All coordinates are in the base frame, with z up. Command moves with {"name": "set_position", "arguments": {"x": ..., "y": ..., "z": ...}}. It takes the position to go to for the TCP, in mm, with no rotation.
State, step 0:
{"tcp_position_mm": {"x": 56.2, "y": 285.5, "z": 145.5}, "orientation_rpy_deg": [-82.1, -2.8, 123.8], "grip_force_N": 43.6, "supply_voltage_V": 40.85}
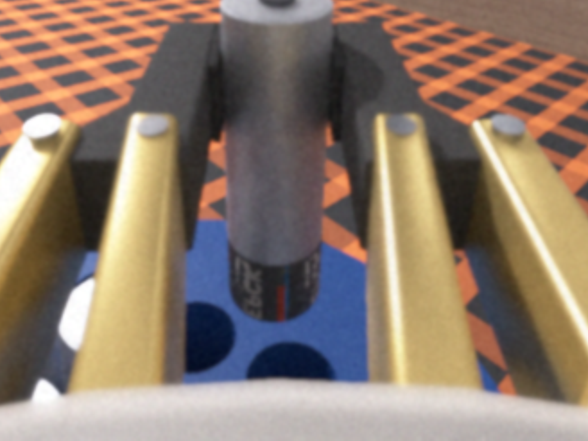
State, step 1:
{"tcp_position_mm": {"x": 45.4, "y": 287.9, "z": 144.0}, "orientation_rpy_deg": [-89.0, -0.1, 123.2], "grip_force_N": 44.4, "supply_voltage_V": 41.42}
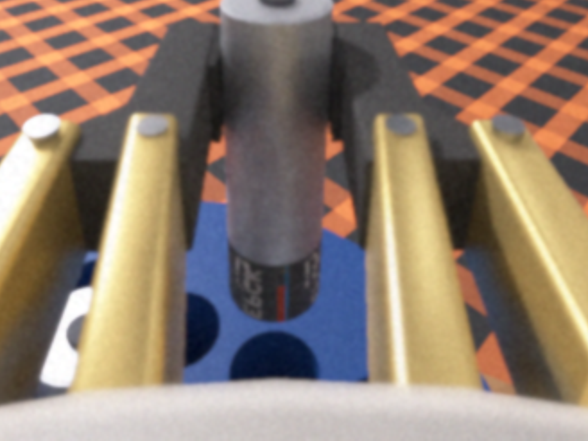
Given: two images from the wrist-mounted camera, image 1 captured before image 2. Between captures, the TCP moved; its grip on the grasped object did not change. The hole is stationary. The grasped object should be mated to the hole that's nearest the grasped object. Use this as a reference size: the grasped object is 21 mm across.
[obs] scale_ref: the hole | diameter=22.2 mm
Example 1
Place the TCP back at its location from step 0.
{"name": "set_position", "arguments": {"x": 56.2, "y": 285.5, "z": 145.5}}
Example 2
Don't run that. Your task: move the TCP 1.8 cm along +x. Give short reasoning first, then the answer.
Now at {"x": 45.4, "y": 287.9, "z": 144.0}
Move by {"x": 18.0, "y": 0.0, "z": 0.0}
x: 45.4 + 18.0 = 63.4
y: 287.9 + 0.0 = 287.9
z: 144.0 + 0.0 = 144.0
Final answer: {"name": "set_position", "arguments": {"x": 63.4, "y": 287.9, "z": 144.0}}
